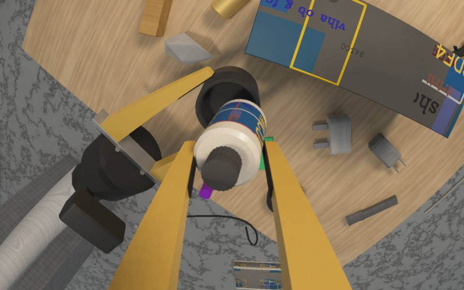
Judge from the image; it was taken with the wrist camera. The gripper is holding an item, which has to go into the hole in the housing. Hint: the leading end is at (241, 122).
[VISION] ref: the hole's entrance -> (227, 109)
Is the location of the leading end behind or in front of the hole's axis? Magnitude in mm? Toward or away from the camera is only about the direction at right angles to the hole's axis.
behind, 3.7 mm
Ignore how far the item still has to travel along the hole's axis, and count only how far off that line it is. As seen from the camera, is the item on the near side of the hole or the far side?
far
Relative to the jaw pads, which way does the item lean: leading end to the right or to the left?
right
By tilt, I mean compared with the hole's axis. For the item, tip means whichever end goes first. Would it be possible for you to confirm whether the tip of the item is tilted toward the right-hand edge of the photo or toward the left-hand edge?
It is tilted toward the right-hand edge.
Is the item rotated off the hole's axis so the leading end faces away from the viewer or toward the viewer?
away
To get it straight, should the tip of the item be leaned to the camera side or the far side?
Lean it 5.1° to the camera side.
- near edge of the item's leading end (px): (243, 101)
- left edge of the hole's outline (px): (200, 107)
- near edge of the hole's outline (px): (229, 83)
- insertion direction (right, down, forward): [0.05, -0.53, 0.84]
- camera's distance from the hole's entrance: 16.4 cm
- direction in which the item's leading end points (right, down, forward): [0.18, -0.44, 0.88]
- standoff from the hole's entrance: 8.3 mm
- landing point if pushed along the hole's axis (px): (241, 116)
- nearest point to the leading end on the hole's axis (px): (226, 115)
